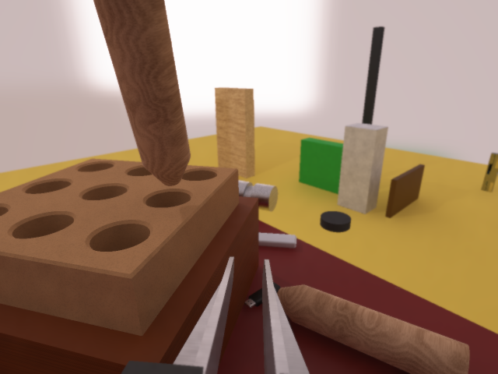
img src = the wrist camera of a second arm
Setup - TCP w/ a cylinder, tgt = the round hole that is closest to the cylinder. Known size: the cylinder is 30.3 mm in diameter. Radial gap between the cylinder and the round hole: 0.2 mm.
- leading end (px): (171, 180)
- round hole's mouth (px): (168, 197)
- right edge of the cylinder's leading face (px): (181, 178)
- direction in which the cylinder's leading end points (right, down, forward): [0.01, 0.76, 0.65]
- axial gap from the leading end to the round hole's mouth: 13 mm
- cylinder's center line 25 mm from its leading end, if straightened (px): (167, 143)
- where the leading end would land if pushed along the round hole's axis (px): (173, 198)
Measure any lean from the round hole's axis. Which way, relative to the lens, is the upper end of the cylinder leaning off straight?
Toward the lens
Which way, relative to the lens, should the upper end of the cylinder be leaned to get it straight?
Away from the lens
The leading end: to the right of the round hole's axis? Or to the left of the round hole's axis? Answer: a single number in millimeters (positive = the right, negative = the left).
4
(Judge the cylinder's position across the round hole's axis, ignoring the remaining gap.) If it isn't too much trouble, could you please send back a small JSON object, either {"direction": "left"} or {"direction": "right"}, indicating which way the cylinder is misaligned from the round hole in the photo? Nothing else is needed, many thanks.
{"direction": "right"}
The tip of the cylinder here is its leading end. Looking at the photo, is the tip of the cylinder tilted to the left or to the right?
To the right.
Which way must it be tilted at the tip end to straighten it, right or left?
left
